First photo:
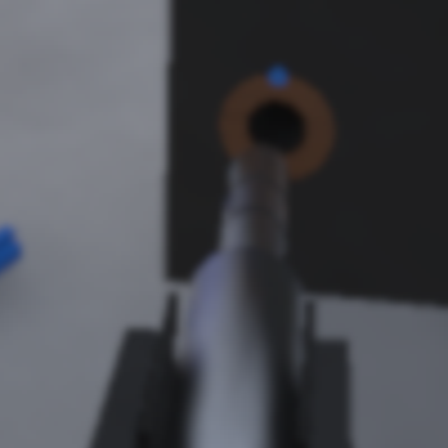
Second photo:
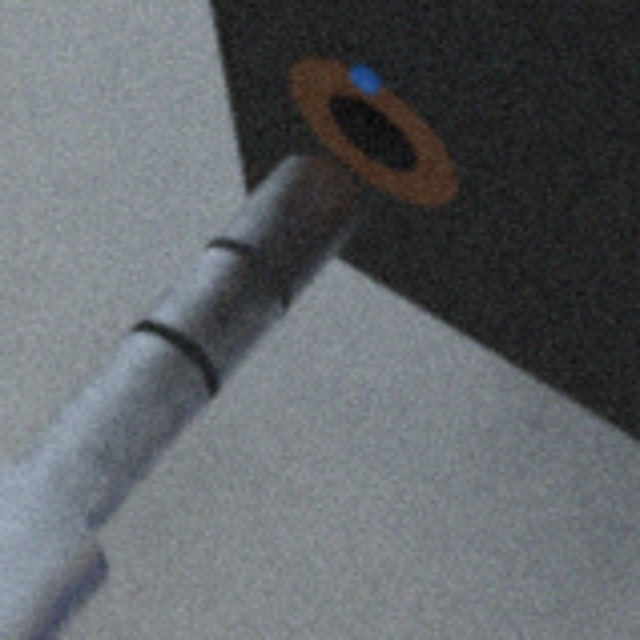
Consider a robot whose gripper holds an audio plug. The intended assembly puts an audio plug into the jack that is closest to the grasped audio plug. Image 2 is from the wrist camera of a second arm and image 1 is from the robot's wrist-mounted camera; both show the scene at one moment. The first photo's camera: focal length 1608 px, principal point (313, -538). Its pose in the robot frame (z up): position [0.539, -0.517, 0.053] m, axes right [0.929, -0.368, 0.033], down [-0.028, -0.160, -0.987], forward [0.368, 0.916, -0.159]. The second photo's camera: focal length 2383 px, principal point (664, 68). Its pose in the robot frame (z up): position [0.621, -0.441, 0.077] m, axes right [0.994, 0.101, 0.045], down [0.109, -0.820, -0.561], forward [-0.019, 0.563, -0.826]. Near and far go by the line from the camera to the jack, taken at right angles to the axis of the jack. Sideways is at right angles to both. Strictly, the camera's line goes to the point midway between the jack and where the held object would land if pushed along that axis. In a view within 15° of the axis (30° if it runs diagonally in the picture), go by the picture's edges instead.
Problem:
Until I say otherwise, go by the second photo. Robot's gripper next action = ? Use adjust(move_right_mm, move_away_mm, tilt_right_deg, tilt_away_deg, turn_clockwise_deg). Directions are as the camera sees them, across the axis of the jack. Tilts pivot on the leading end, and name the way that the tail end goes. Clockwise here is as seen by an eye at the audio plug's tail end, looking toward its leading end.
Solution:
adjust(0.0, -3.7, 0, 12, 0)
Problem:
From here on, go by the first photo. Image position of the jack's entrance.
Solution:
(276, 127)
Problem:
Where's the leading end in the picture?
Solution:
(260, 170)
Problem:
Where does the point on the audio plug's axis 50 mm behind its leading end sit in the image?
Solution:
(232, 427)
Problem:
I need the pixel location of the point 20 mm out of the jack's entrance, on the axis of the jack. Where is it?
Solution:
(253, 239)
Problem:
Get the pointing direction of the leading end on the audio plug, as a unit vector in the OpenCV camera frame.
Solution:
[0.01, 0.03, 1.00]
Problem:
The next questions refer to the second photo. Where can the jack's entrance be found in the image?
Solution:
(373, 133)
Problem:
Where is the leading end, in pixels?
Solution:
(329, 184)
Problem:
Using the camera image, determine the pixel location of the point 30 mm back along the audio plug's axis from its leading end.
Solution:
(29, 526)
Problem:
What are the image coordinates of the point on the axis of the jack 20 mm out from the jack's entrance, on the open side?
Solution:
(167, 369)
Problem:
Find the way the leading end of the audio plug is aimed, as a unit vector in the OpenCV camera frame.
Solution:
[0.46, -0.60, 0.66]
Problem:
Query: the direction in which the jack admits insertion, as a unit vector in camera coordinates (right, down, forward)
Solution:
[0.54, -0.68, 0.49]
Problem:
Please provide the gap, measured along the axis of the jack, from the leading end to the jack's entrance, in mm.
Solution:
3.0 mm
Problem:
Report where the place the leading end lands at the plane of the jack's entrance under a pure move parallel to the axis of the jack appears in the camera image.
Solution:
(358, 151)
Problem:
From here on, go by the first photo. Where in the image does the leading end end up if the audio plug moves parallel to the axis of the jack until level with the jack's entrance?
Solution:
(263, 154)
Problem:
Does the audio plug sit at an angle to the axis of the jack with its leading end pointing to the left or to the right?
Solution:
Left
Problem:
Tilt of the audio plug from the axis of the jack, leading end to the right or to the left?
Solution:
Left
